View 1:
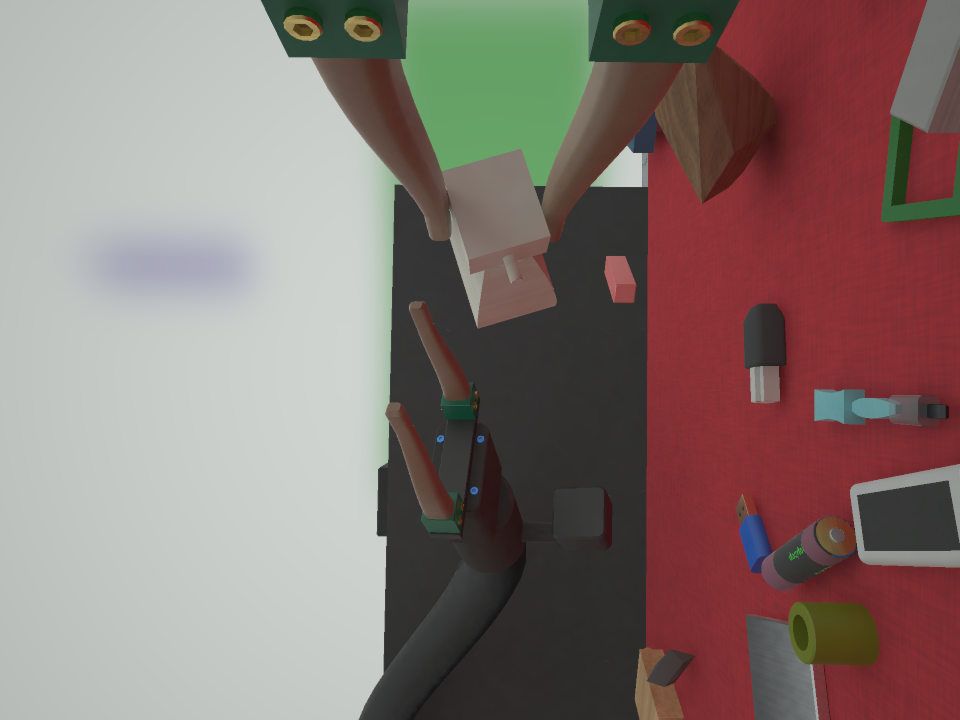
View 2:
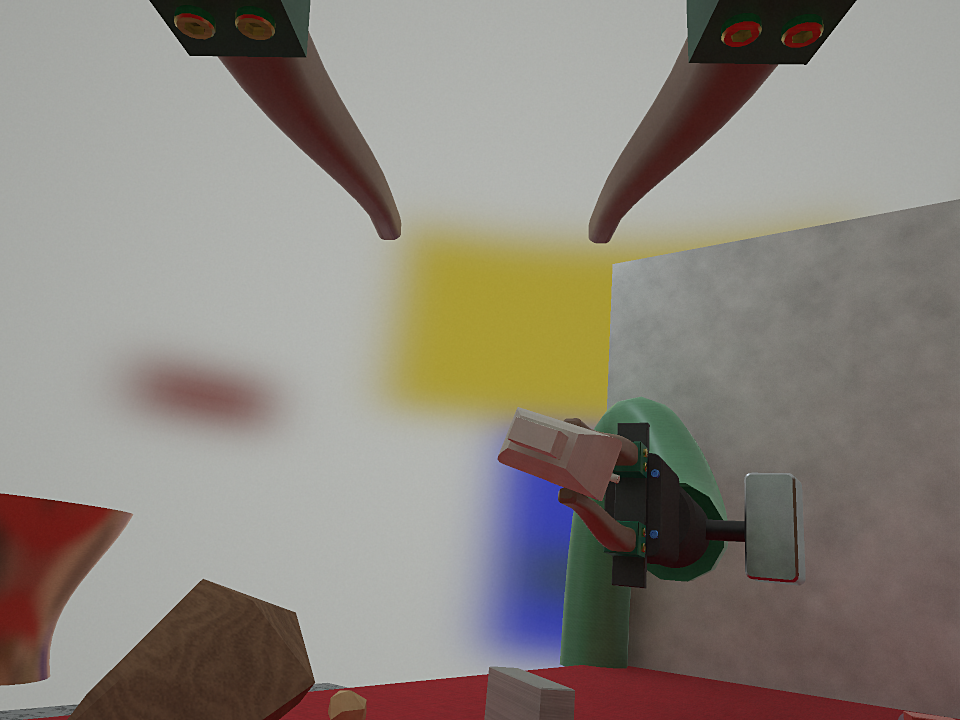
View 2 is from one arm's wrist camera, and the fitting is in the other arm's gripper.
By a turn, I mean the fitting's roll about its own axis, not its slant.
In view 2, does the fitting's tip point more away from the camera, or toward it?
Toward
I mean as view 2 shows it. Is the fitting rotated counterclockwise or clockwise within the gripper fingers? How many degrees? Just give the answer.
Clockwise, 18°
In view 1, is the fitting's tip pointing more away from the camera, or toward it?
Away
